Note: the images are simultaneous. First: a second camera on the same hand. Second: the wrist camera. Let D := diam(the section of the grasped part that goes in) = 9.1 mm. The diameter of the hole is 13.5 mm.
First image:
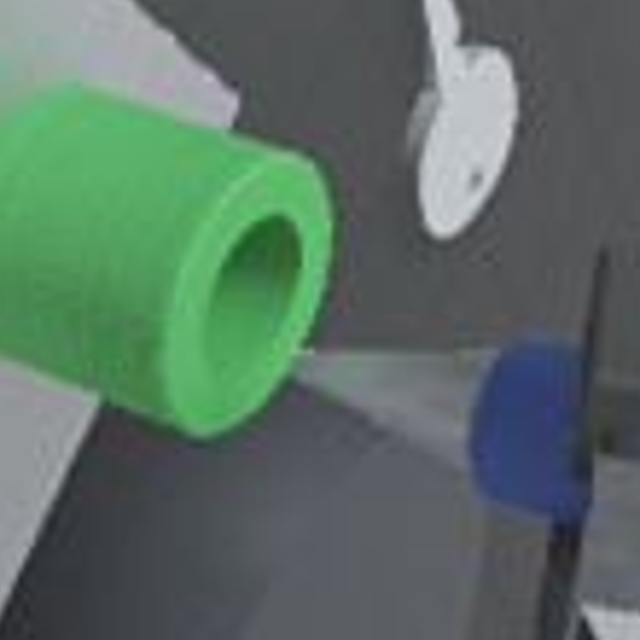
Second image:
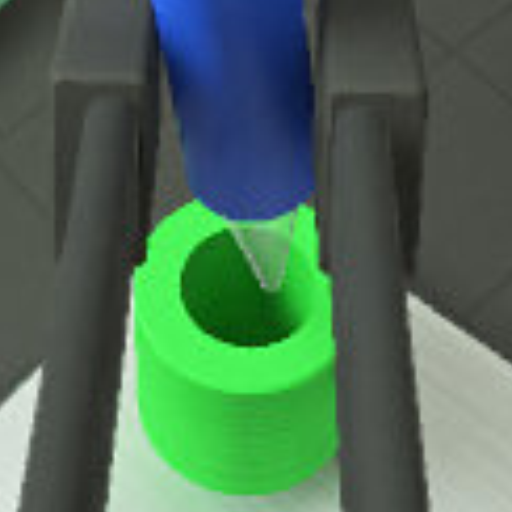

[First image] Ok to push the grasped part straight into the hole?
Not yet. Tilt the grasped part's tail end 6.1 degrees toward the bottom of the picture and 3.2 degrees further from the camera, pivoting on its leading end. Shift the grasped part 3.6 mm toward the top of the picture and 1.7 mm further from the camera. Then guide it straight in.
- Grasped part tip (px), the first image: (289, 362)
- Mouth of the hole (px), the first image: (253, 297)
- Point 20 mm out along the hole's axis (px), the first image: (481, 382)
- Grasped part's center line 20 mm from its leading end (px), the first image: (528, 422)
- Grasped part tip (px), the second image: (272, 283)
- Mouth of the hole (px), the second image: (248, 285)
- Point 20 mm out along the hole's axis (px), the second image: (253, 163)
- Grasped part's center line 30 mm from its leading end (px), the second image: (241, 83)
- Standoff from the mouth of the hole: 5.7 mm
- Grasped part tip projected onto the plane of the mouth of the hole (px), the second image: (270, 316)
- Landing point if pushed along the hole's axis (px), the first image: (226, 337)
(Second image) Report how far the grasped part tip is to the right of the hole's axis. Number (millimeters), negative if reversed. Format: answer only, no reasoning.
2.3
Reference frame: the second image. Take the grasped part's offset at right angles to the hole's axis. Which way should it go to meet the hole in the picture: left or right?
Left
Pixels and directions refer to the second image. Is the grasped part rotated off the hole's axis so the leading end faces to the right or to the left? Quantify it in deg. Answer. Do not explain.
Right, 6.8 degrees
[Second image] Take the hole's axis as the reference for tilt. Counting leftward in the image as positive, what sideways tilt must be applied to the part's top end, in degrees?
-6.8°
